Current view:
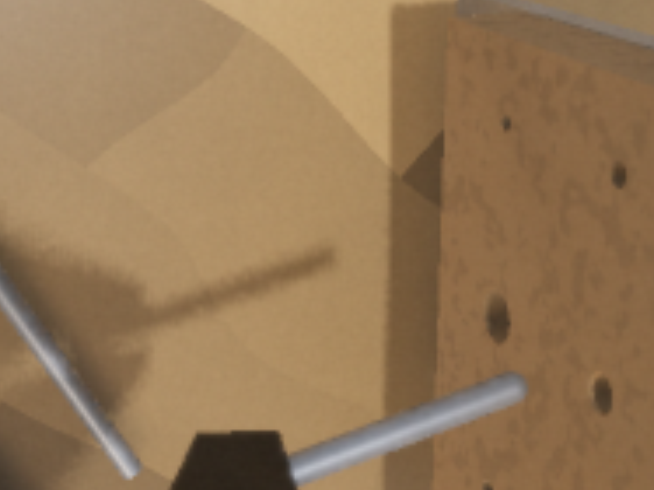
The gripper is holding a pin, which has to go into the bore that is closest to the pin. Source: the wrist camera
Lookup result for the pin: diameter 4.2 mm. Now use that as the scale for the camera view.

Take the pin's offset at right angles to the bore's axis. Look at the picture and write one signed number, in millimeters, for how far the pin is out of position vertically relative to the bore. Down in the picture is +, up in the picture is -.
-3 mm

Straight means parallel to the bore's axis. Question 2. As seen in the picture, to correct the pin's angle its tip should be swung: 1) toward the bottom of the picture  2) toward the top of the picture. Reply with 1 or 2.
1

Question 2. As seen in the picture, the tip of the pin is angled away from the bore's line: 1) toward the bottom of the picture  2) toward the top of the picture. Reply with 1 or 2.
2

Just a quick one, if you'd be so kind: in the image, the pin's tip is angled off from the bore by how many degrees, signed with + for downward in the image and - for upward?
-11°

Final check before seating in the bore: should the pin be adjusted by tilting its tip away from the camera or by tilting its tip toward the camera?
It should be adjusted by tilting its tip 6° away from the camera.
